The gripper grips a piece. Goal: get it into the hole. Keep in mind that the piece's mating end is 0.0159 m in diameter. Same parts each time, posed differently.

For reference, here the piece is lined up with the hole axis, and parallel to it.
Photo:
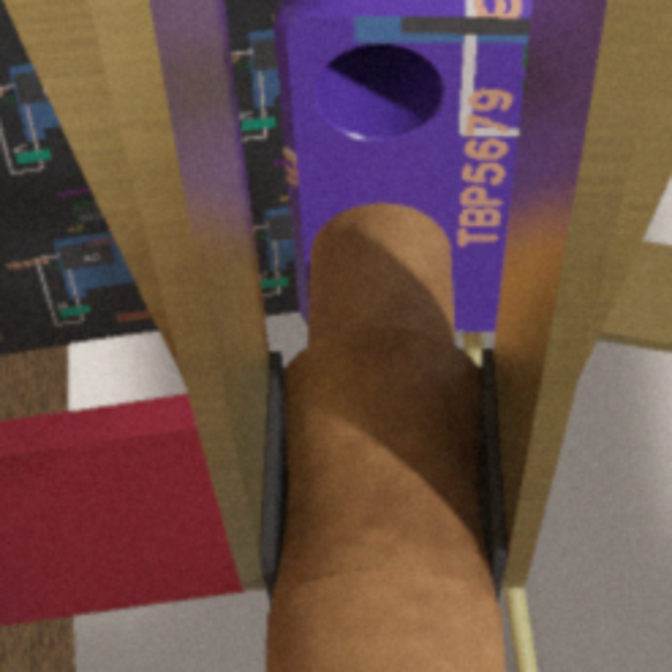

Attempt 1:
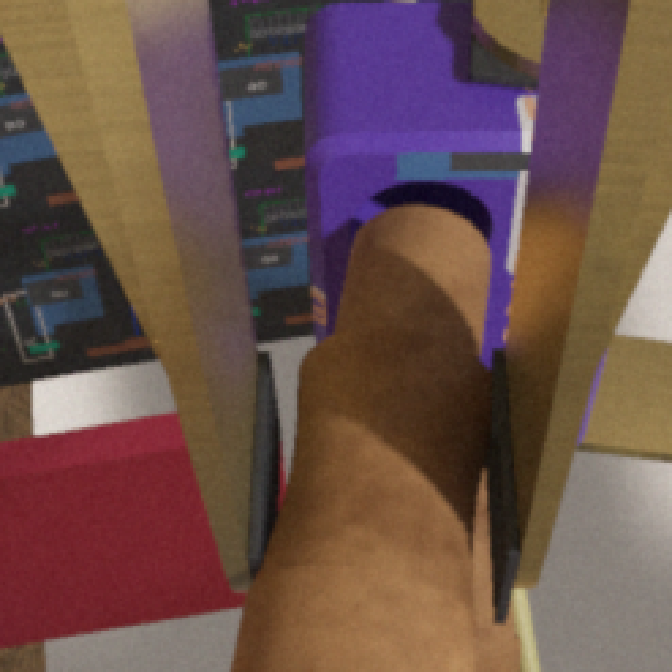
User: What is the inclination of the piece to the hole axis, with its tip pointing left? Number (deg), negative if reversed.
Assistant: -11

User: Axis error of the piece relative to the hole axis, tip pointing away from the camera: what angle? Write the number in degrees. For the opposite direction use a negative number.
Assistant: 1

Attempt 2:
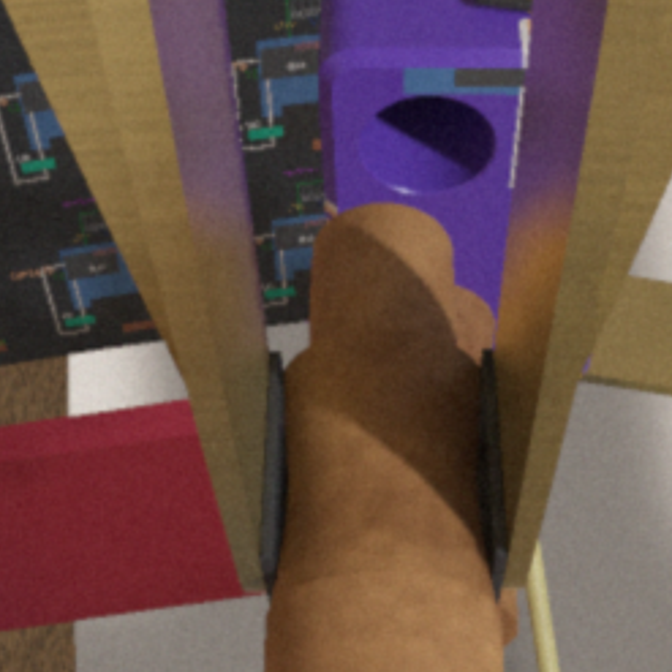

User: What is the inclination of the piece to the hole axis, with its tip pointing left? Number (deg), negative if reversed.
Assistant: 0

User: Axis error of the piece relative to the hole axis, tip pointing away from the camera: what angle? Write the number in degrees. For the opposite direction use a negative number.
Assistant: 0

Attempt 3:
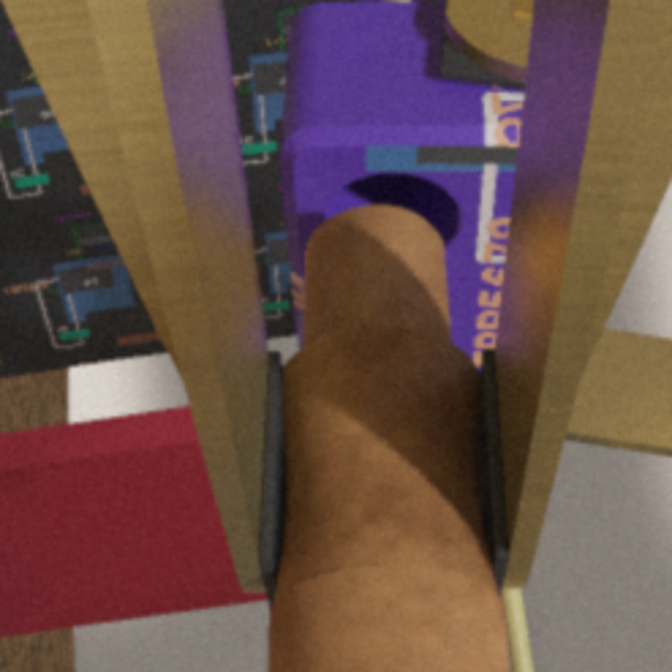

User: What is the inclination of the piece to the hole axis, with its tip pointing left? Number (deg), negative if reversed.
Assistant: 1

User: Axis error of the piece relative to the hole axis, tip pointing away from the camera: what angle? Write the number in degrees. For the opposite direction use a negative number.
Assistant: 1
